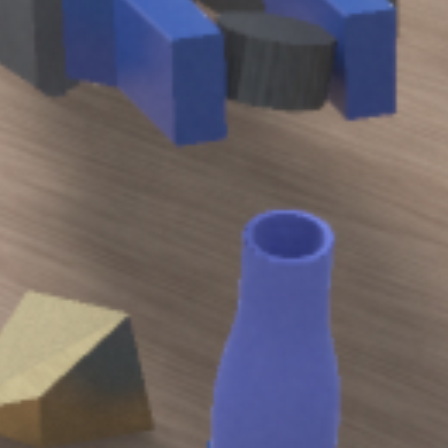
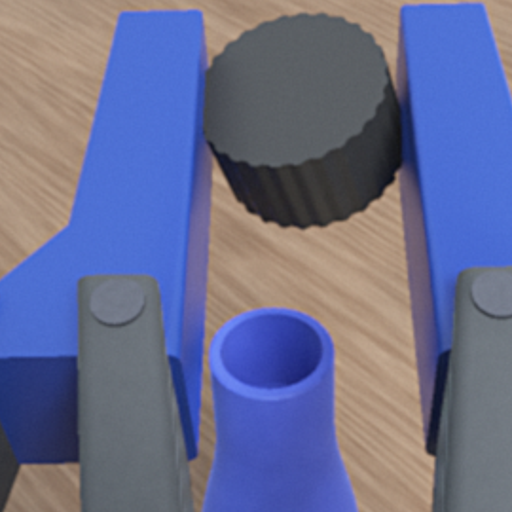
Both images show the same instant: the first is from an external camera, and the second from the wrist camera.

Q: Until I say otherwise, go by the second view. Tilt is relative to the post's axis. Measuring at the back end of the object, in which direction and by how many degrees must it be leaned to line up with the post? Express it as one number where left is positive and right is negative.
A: -13°
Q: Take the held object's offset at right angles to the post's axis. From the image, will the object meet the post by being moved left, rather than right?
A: Yes
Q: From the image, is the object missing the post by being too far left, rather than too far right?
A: No
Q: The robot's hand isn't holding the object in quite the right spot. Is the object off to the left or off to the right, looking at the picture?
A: It's off to the right.
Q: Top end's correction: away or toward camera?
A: away
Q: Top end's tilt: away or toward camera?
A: toward
